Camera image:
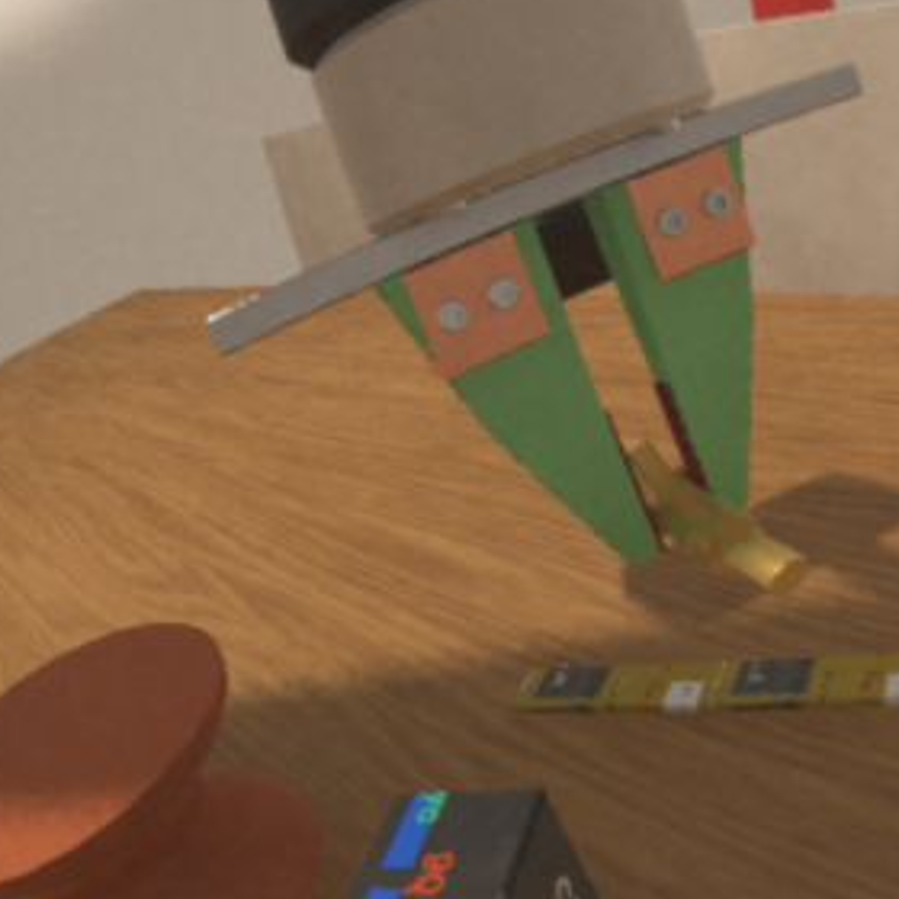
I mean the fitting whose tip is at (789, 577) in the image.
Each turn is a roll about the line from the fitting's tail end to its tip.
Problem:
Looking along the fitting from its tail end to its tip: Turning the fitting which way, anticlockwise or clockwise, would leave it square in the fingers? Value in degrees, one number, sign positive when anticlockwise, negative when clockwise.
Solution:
14
